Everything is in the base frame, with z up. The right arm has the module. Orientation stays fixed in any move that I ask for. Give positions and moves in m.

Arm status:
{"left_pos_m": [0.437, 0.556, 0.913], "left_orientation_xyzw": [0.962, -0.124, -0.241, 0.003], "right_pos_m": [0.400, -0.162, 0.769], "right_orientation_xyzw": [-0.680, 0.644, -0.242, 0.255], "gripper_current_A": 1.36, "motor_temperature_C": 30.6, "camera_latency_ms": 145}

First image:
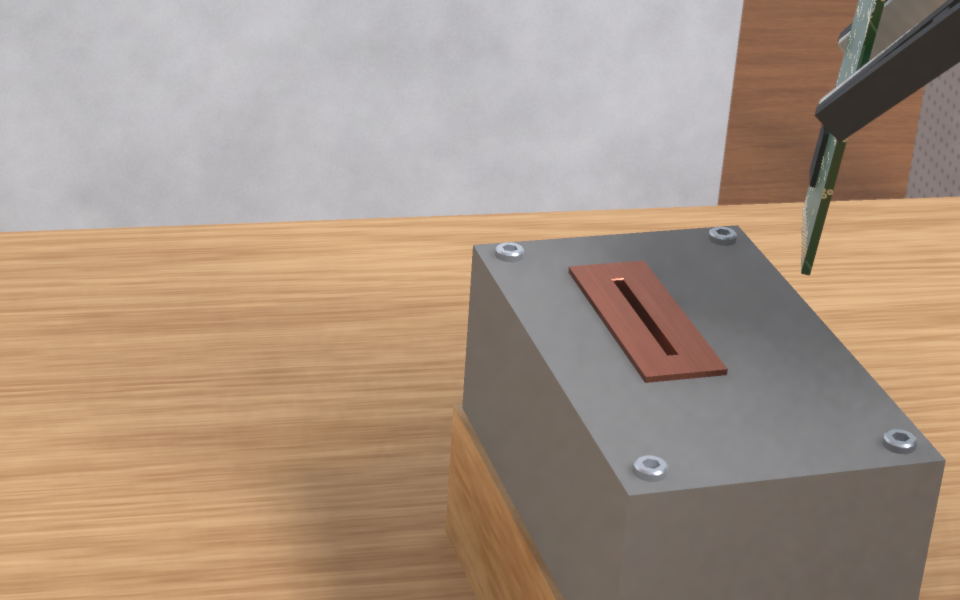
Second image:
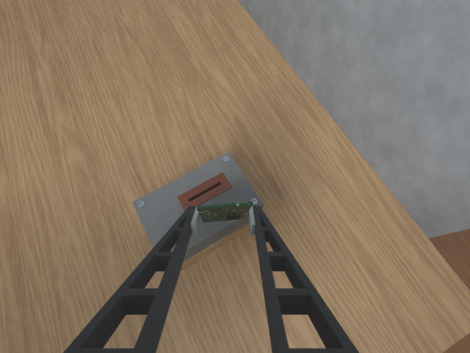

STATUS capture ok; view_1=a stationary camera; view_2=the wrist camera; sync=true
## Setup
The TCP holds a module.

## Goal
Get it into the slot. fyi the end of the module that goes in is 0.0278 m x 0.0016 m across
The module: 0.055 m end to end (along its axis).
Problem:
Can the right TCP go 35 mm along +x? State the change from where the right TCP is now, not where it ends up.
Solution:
[0.035, 0.000, 0.000]
